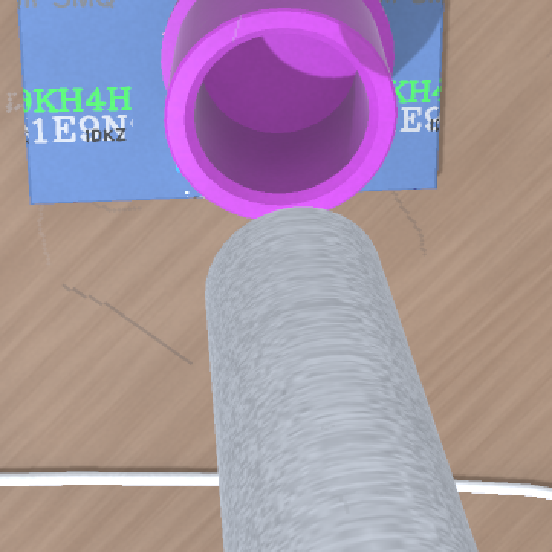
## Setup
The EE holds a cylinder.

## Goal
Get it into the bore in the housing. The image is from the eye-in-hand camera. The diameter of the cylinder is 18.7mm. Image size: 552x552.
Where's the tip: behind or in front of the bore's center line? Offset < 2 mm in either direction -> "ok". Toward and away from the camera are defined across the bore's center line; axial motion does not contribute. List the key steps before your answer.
Tip at [294, 286], bore at [282, 118]
Gap along the axis ≈ 38.2 mm
Pushed straight in, it lands at [286, 138]
Its miss has a component of 19.8 px away from the viewer
Scale that way ≈ 6.78 px/mm
Offset = 19.8 / 6.78 = 2.9 mm
Answer: behind
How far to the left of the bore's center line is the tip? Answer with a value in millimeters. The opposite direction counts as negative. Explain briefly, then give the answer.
Tip at [294, 286], bore at [282, 118]
Gap along the axis ≈ 38.2 mm
Pushed straight in, it lands at [286, 138]
Its miss has a component of 2.3 px to the right
Scale that way ≈ 7.46 px/mm
Offset = 2.3 / 7.46 = 0.3 mm
Answer: -0.3
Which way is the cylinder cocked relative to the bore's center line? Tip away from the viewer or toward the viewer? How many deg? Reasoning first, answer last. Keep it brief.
Tip at [294, 286]
30 mm back along its center line: [334, 479]
If it were straight, that would be at [306, 477]
The difference has a component of 6.3 px away from the viewer
At about 10.1 px/mm, that's 6.3 / 10.1 = 0.6 mm
Its tail end leans asin(0.6 / 30) = 1° that way, so its tip points toward the viewer
Answer: 1° toward
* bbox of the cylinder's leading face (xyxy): [205, 207, 381, 362]
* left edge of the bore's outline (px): [193, 125]
